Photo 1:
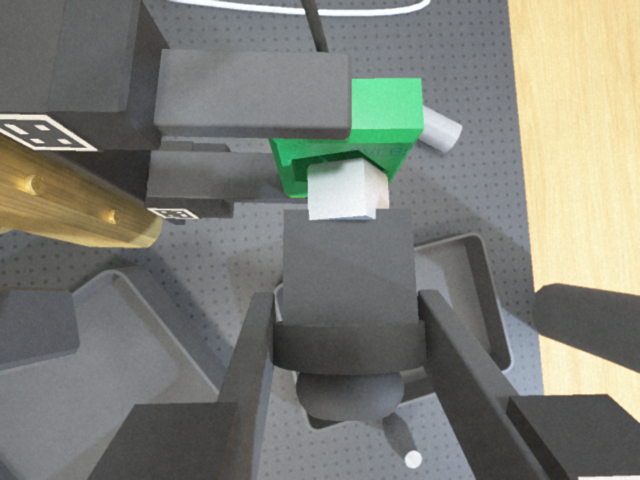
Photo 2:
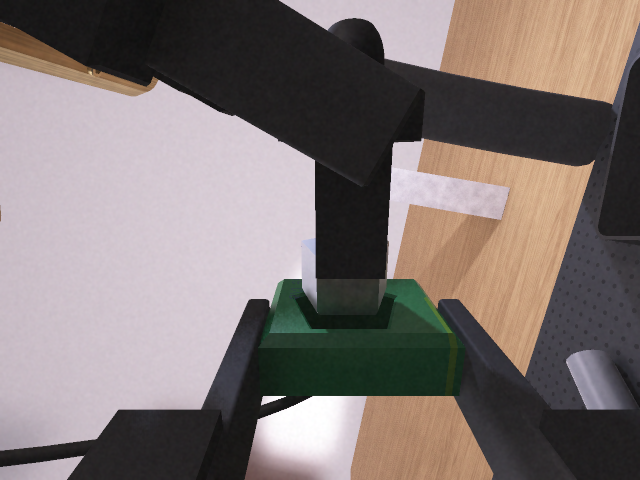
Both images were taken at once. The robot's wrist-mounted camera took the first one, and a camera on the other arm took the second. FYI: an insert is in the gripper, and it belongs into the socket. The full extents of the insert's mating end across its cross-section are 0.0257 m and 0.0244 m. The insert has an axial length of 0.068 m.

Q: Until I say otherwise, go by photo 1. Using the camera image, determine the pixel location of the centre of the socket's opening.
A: (334,172)
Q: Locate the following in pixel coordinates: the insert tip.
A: (343,174)
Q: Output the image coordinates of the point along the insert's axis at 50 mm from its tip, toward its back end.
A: (348,343)
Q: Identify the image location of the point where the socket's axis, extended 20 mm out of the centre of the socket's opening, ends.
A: (336,236)
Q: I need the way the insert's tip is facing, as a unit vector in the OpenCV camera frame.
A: [-0.01, -0.98, 0.17]
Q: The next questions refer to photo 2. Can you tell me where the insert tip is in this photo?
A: (344,297)
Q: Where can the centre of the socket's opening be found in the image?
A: (345,303)
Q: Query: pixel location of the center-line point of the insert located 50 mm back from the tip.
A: (348,116)
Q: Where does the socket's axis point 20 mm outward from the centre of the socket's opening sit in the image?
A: (347,236)
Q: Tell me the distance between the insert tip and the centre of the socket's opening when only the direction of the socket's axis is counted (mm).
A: 1 mm
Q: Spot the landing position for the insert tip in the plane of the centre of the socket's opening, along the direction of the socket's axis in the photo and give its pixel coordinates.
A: (344,299)
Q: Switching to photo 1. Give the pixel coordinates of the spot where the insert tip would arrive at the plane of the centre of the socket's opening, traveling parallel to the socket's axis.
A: (343,172)
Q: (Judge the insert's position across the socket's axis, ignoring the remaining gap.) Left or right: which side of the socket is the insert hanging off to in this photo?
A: right
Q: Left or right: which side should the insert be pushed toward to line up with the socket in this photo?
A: left
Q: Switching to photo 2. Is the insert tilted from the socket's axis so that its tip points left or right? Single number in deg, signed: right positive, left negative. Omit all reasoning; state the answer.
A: 0.0
